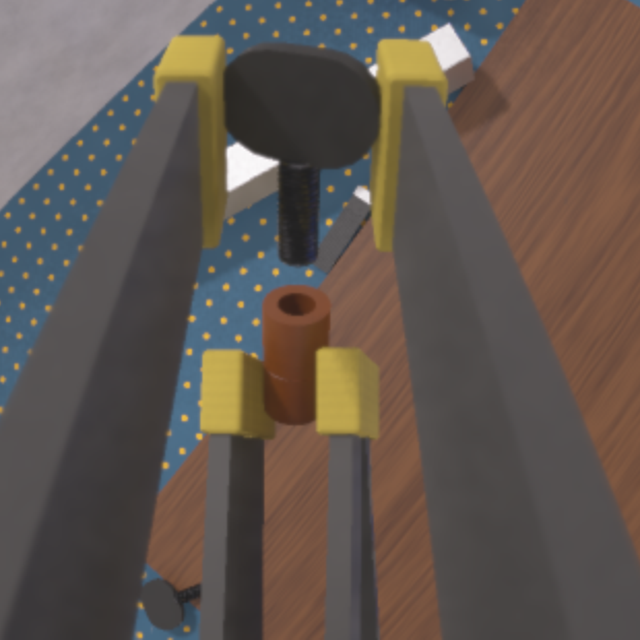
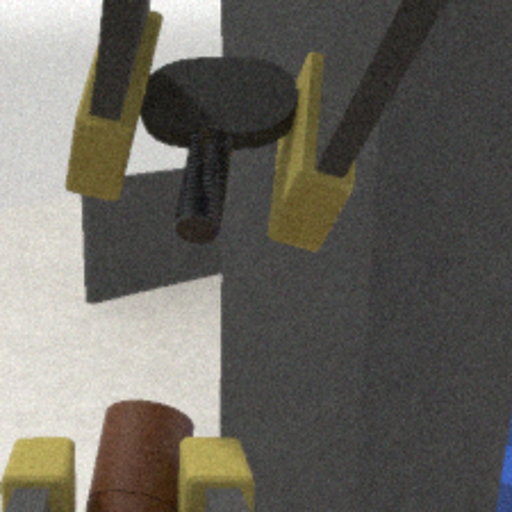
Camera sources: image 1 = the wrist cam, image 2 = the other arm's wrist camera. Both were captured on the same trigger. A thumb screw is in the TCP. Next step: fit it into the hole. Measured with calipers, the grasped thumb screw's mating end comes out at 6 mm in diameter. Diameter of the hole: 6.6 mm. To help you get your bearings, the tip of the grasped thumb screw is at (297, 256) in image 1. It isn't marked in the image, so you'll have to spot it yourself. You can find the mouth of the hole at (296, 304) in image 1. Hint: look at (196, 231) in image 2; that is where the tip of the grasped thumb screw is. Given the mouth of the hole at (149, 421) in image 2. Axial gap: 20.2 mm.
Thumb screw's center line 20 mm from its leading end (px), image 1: (299, 130)
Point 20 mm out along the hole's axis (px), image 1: (298, 203)
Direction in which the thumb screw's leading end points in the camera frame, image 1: [0.00, 0.90, 0.44]
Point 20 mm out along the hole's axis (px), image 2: (173, 295)
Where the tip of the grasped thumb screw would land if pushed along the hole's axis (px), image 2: (171, 367)
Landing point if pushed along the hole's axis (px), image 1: (295, 362)

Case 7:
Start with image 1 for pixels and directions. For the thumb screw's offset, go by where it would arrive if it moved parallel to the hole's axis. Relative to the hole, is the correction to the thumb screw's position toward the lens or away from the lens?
Away from the lens

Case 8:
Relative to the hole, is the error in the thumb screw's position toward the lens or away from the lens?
Toward the lens
